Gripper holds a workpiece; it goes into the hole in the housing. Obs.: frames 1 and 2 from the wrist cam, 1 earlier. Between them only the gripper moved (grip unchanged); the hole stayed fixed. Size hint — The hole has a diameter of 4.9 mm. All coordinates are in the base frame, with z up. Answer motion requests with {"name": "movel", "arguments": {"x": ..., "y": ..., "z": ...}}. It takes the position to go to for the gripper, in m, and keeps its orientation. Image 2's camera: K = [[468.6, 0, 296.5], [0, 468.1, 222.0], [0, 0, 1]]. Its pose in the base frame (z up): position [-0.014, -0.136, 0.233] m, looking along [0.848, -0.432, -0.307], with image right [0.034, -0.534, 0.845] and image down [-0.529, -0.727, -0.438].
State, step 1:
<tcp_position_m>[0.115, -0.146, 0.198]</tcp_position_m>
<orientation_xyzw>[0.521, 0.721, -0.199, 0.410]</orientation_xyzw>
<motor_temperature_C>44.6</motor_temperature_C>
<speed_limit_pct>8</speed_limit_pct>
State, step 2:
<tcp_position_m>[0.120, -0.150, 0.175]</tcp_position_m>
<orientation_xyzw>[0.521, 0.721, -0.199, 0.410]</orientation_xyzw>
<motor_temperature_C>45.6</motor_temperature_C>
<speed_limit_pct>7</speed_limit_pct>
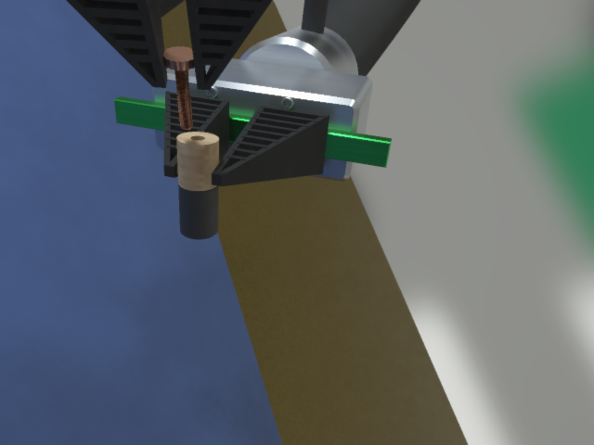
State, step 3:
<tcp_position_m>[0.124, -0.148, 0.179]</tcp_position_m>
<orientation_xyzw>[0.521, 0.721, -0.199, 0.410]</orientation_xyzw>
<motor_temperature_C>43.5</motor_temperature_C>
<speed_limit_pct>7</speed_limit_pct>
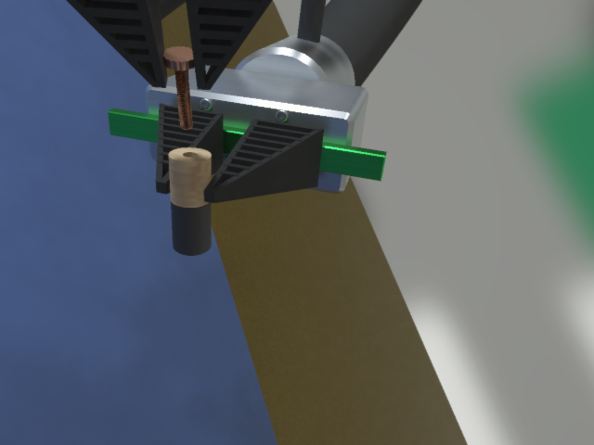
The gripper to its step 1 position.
{"name": "movel", "arguments": {"x": 0.115, "y": -0.146, "z": 0.198}}

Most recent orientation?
[0.521, 0.721, -0.199, 0.410]
